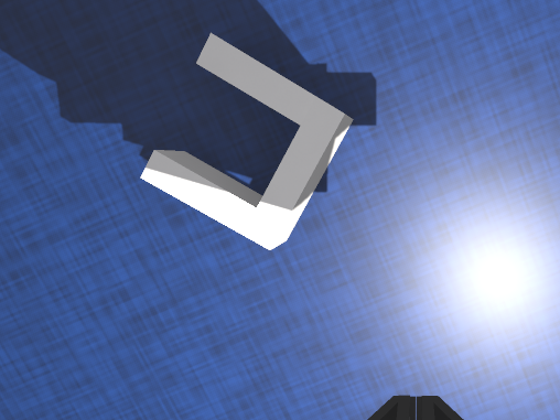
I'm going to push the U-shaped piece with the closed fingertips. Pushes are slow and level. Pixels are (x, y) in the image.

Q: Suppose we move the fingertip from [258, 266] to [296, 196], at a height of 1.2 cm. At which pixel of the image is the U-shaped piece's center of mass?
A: [264, 154]

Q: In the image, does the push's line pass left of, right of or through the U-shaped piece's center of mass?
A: Right of it

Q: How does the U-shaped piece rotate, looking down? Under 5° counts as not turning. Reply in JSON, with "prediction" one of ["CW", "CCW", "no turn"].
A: {"prediction": "CCW"}
